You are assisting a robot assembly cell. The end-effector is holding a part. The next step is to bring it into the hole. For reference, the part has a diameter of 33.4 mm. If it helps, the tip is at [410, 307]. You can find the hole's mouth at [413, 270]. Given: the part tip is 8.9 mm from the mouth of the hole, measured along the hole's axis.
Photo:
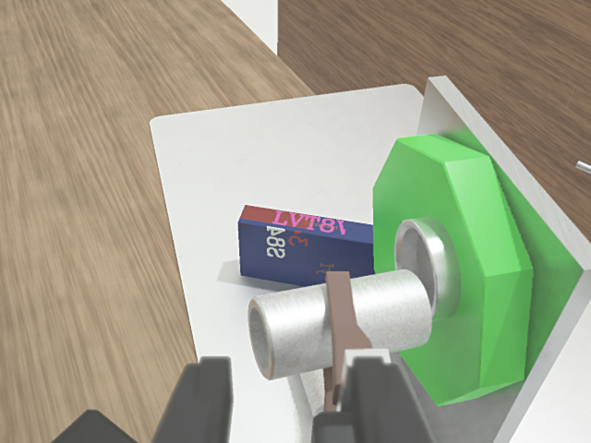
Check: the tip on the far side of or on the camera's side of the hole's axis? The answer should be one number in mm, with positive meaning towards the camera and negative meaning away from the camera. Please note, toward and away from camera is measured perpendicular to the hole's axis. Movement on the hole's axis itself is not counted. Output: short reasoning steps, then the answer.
Tip at [410, 307], hole at [413, 270]
Gap along the axis ≈ 8.9 mm
Pushed straight in, it lands at [429, 304]
Its miss has a component of 9.0 px towards the camera
Scale that way ≈ 0.85 px/mm
Offset = 9.0 / 0.85 = 10.6 mm
Final answer: 10.6

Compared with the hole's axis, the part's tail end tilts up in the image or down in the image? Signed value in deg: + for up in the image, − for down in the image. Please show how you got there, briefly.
Tip at [410, 307]
50 mm back along its center line: [302, 329]
If it were straight, that would be at [298, 327]
The difference has a component of 2.5 px down in the image
At about 2.46 px/mm, that's 2.5 / 2.46 = 1.0 mm
Its tail end leans asin(1.0 / 50) = 1° that way, so its tip points up in the image
Final answer: -1

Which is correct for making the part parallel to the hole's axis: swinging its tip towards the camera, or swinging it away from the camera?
towards
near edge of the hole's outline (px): [430, 266]
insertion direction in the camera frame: [0.97, -0.14, 0.18]
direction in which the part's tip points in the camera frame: [0.94, -0.14, 0.31]
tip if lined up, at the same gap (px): [395, 273]
